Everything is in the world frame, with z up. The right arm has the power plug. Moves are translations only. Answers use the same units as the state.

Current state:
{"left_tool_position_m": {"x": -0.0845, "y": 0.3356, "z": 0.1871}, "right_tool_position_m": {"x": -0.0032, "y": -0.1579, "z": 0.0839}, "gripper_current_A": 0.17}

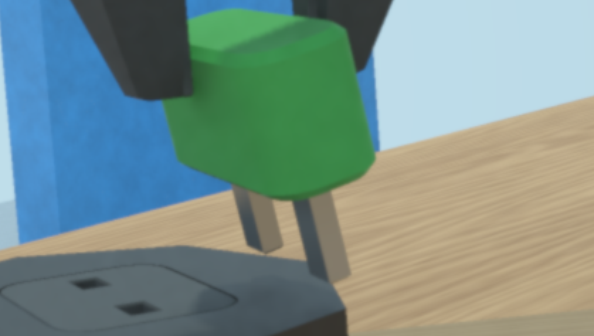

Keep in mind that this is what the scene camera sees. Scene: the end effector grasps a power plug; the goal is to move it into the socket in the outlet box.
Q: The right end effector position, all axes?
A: {"x": -0.0032, "y": -0.1579, "z": 0.0839}
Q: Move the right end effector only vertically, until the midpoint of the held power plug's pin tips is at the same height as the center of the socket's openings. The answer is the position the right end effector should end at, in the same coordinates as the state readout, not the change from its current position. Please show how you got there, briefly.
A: Now at {"x": -0.0032, "y": -0.1579, "z": 0.0839}
Move by {"x": 0.0000, "y": 0.0000, "z": -0.0044}
x: -0.0032 + 0.0000 = -0.0032
y: -0.1579 + 0.0000 = -0.1579
z: 0.0839 - 0.0044 = 0.0795
Final answer: {"x": -0.0032, "y": -0.1579, "z": 0.0795}
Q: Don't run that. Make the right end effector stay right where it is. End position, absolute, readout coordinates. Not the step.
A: {"x": -0.0032, "y": -0.1579, "z": 0.0839}
